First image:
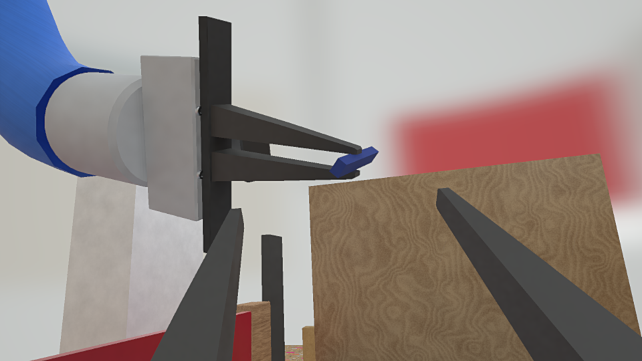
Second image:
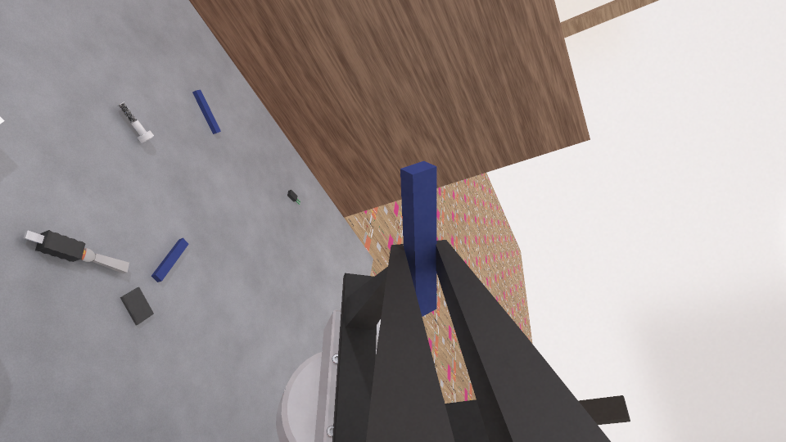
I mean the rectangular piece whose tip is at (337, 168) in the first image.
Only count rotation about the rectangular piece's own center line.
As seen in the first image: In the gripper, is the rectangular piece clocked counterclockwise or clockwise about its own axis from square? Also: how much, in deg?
29.7° clockwise

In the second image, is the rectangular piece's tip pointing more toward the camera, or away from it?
Away

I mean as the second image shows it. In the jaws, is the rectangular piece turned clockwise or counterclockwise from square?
Counterclockwise

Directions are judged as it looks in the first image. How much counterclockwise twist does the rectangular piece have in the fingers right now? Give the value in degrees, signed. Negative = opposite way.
-29.7

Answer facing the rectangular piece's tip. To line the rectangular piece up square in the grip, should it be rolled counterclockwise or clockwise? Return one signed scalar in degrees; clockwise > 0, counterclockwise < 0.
-29.7
